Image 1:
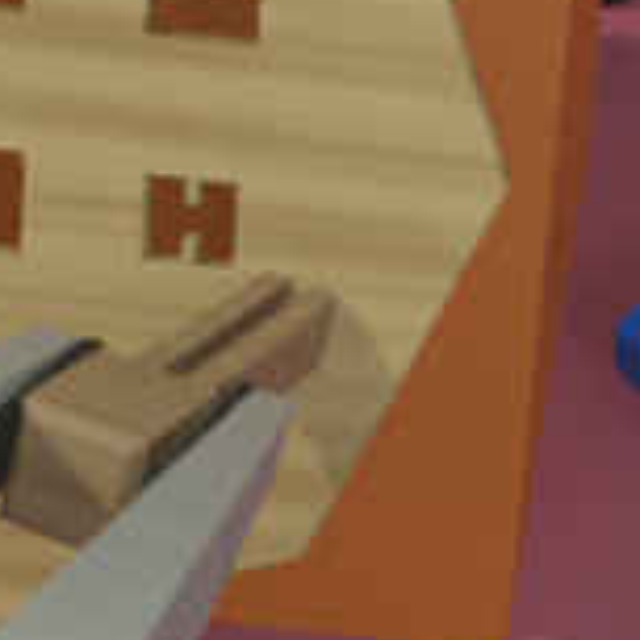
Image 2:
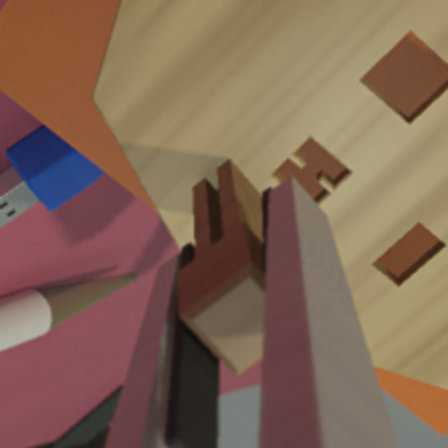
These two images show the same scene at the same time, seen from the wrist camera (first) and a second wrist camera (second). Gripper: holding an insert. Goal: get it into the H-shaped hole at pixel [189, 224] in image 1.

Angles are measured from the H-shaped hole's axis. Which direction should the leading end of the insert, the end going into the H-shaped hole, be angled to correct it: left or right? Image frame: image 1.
left
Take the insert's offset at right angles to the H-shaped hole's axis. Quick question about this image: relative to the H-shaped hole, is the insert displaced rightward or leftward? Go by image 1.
It's displaced rightward.
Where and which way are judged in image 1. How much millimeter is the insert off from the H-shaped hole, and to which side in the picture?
9.3 mm to the right
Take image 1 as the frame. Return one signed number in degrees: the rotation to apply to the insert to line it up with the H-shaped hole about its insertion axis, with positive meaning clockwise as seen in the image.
-10
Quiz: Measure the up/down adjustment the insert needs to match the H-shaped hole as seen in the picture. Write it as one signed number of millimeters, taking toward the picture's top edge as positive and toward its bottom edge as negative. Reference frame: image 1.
+8.7 mm
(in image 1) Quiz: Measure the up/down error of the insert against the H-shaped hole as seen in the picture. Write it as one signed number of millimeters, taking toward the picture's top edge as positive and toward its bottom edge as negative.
-8.7 mm
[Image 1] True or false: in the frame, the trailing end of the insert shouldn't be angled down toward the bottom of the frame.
False
